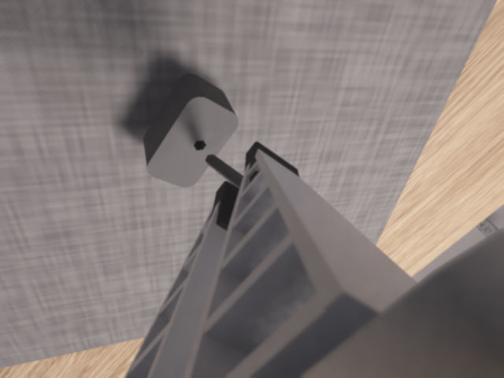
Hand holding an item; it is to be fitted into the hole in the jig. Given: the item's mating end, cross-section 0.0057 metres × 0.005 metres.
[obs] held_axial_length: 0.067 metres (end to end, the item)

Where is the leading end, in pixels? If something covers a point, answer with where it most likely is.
(210, 159)

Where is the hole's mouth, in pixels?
(199, 145)

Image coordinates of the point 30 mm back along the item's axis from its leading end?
(239, 180)

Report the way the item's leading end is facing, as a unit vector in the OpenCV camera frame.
[-0.50, -0.37, 0.78]

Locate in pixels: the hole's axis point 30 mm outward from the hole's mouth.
(212, 183)

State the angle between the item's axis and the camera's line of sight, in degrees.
29.7 deg

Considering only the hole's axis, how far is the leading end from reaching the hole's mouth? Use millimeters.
10 mm

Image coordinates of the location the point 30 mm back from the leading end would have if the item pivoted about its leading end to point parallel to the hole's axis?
(224, 199)

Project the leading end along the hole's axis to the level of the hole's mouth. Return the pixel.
(206, 148)

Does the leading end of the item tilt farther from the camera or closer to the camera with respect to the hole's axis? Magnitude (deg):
farther, 11.9 deg

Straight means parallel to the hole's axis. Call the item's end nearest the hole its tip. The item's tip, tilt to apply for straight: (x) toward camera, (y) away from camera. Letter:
x

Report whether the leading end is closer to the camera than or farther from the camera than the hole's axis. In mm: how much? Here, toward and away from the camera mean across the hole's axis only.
farther, 3 mm

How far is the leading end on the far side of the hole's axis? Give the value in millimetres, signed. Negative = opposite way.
3

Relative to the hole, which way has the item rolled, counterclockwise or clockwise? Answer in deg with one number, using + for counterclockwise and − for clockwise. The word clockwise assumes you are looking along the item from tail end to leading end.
0.0

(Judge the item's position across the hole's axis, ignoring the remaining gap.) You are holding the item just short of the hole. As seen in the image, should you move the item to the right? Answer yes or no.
No

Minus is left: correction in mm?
-3 mm

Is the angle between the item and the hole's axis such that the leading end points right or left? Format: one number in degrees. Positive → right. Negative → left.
-15.8

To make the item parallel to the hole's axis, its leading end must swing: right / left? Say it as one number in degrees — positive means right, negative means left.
15.8
